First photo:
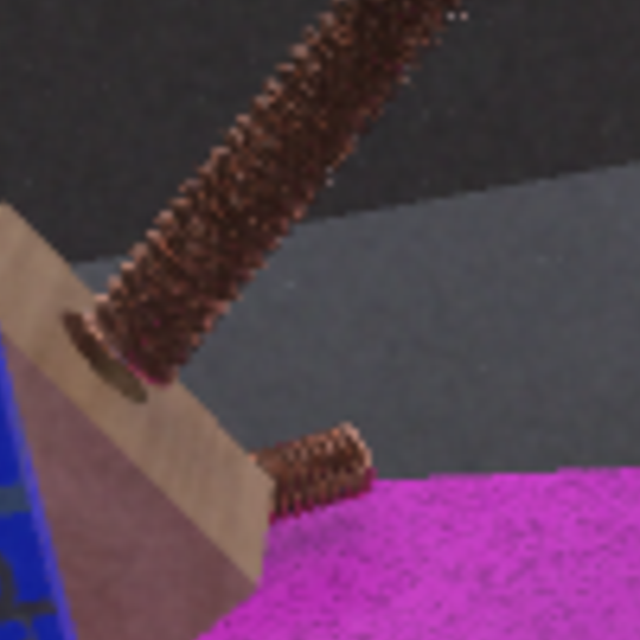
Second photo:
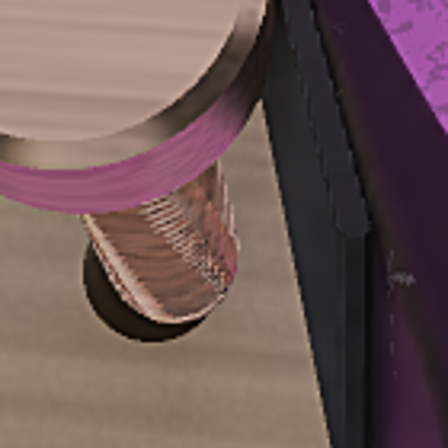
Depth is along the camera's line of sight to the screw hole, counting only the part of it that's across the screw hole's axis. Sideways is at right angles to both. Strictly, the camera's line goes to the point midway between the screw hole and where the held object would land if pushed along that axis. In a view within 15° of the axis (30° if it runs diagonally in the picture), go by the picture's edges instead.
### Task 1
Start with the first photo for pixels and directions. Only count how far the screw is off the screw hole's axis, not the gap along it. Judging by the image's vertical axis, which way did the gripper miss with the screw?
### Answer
Down
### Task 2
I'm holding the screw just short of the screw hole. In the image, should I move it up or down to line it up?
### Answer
up
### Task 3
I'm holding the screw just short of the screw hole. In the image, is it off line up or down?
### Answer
down
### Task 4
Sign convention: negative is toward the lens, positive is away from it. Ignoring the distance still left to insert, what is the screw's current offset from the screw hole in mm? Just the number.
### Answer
-1.4
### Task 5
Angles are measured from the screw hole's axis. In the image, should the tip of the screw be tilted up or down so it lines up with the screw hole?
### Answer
up
